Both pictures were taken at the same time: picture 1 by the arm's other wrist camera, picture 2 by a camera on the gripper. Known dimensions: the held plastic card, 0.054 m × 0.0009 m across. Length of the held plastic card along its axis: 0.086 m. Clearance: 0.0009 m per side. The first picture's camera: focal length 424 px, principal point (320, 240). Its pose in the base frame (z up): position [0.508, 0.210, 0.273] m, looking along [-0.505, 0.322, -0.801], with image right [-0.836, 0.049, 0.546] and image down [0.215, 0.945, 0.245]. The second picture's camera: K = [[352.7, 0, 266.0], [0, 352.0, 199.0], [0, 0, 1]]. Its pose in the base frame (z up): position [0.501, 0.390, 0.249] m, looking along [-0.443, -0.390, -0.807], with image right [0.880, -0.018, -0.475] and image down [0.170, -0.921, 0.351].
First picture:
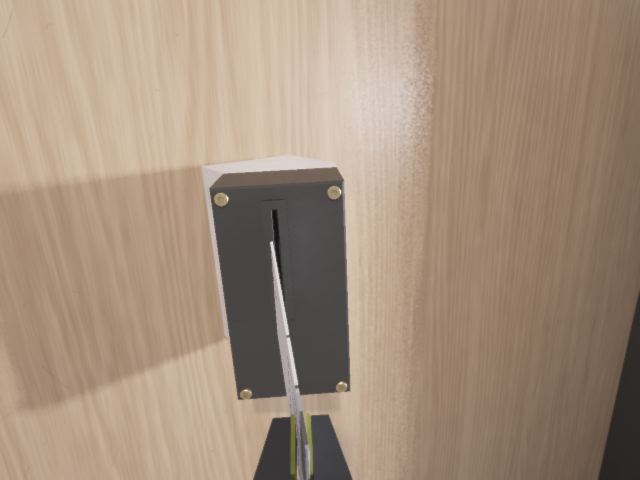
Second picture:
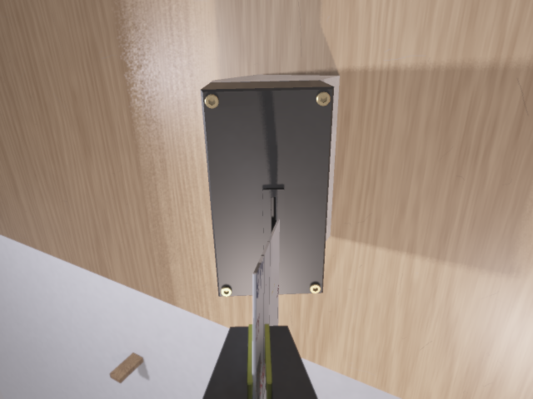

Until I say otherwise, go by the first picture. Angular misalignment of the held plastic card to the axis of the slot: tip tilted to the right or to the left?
Left
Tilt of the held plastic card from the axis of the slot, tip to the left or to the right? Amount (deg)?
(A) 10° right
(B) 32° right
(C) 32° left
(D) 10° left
D
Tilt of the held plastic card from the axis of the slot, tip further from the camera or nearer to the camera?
Nearer
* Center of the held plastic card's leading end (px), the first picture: (275, 291)
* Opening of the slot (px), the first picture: (278, 263)
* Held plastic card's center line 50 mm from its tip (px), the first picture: (290, 388)
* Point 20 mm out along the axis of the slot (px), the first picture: (277, 279)
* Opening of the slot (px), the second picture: (274, 242)
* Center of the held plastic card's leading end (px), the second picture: (278, 273)
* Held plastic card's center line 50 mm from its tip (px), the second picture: (268, 316)
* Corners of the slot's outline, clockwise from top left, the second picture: (271, 197), (276, 197), (276, 282), (272, 282)
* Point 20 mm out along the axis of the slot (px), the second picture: (276, 261)
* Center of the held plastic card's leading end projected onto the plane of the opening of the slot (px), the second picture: (274, 241)
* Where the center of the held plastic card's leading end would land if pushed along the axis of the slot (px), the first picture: (278, 264)
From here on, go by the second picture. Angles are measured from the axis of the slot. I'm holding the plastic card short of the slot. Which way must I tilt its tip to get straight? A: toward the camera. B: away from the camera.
A
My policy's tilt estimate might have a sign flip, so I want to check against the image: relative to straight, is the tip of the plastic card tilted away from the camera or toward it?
The tip is tilted away from the camera.
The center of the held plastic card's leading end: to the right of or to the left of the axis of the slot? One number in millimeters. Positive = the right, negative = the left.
0
